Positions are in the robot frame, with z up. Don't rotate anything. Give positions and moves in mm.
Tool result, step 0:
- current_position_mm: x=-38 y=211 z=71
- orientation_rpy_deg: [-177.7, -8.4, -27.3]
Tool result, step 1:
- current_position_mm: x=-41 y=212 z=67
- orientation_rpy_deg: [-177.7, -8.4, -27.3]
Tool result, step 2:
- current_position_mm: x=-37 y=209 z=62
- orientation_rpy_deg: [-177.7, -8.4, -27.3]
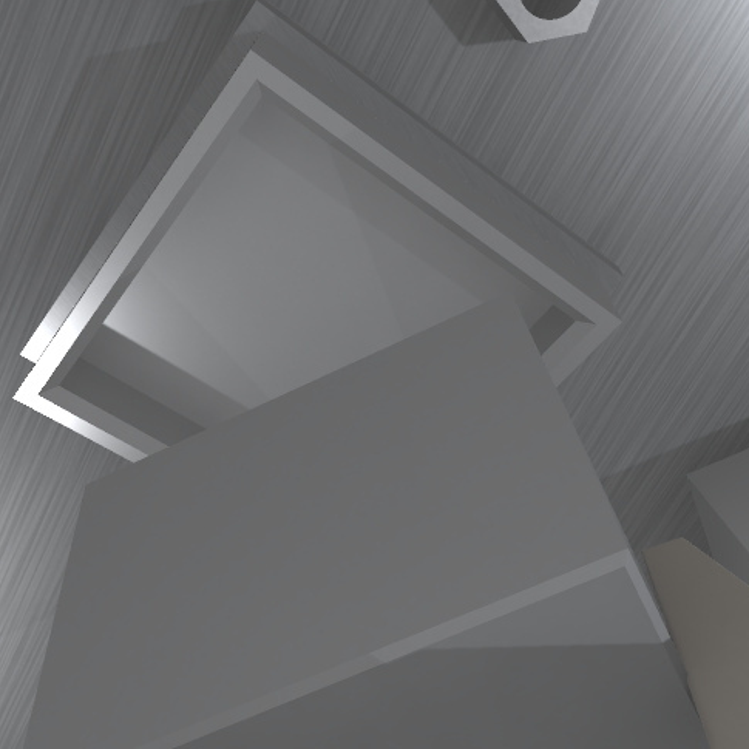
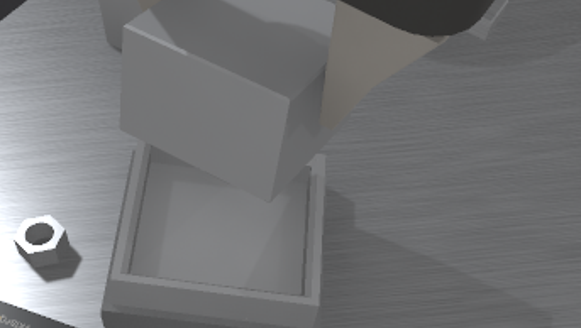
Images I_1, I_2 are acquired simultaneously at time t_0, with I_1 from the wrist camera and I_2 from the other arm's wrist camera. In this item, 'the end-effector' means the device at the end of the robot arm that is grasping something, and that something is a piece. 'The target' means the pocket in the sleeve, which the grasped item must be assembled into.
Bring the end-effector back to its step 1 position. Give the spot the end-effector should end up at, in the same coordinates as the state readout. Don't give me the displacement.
x=-41 y=212 z=67
